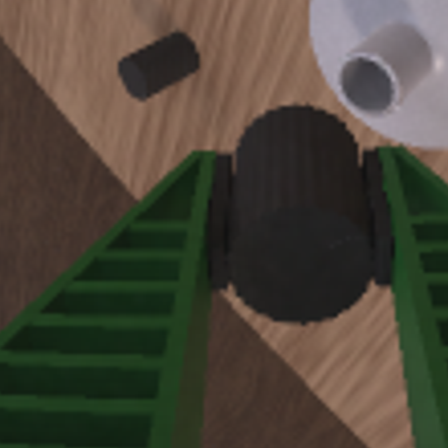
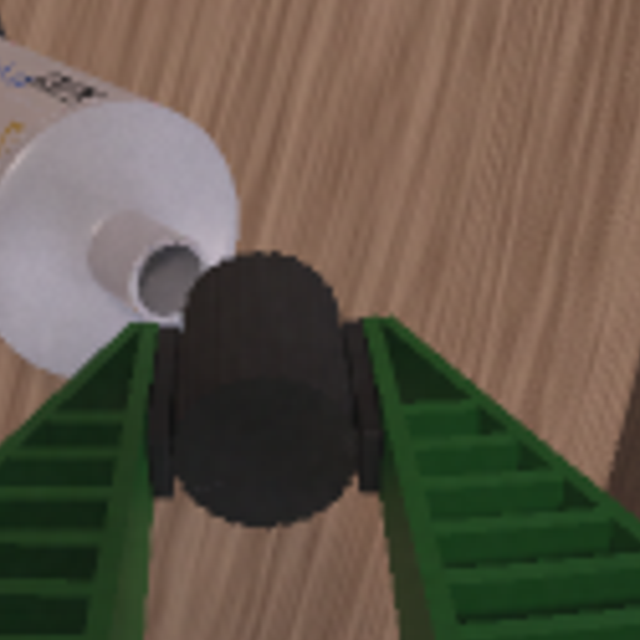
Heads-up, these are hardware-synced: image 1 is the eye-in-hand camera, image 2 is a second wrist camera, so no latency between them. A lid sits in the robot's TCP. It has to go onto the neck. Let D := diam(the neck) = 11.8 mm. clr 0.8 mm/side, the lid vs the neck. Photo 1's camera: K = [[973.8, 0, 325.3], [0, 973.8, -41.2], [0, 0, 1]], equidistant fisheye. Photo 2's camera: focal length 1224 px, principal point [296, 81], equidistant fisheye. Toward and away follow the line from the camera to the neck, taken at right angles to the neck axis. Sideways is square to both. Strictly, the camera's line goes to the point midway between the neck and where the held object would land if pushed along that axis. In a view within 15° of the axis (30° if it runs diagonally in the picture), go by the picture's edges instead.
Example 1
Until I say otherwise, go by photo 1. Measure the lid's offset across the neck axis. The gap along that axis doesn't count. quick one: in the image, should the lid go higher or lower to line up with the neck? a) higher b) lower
a
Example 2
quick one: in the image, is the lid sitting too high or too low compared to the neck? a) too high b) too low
b
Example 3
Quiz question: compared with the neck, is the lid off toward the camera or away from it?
Away from it
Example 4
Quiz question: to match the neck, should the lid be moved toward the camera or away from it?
Toward it
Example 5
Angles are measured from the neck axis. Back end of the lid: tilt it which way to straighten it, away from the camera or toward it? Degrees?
Away from the camera, 25°
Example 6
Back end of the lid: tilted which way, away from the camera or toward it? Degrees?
Toward the camera, 25°
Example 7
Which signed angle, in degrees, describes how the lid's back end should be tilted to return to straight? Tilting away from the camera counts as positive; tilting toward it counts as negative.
+25°
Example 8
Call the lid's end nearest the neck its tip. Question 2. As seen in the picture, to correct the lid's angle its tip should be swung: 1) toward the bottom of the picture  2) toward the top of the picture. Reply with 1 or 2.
1
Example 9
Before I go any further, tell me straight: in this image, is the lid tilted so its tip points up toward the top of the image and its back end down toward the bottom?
Yes
